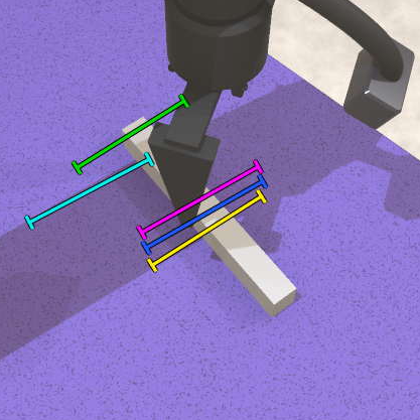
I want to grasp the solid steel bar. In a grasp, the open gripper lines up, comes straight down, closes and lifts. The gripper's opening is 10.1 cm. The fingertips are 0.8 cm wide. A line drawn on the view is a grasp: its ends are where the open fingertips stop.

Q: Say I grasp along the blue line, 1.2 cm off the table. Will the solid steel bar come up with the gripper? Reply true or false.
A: true
